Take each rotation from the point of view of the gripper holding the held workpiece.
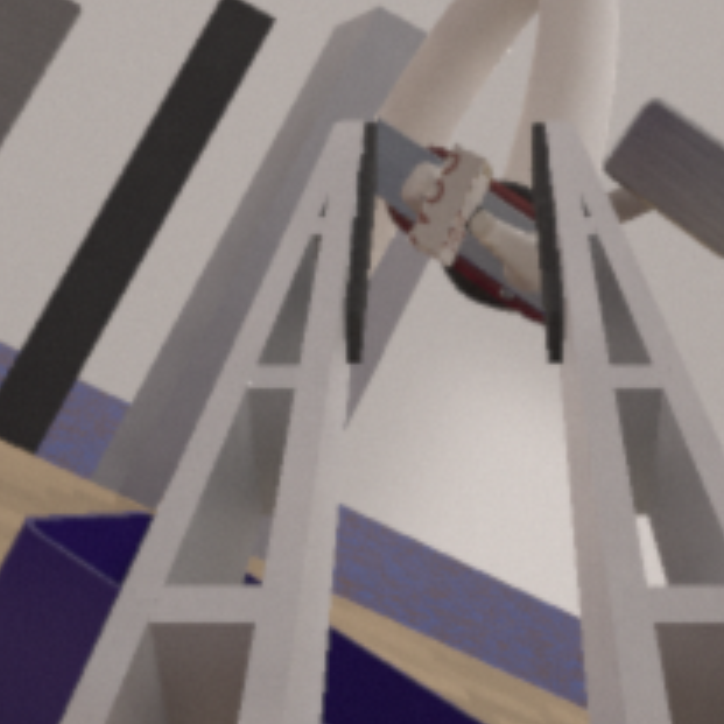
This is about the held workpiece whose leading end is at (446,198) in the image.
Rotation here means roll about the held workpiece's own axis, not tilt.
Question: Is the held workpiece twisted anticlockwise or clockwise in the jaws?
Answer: Clockwise
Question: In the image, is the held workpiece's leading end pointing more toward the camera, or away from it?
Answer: Toward
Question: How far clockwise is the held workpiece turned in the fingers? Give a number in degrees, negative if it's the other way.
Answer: +9
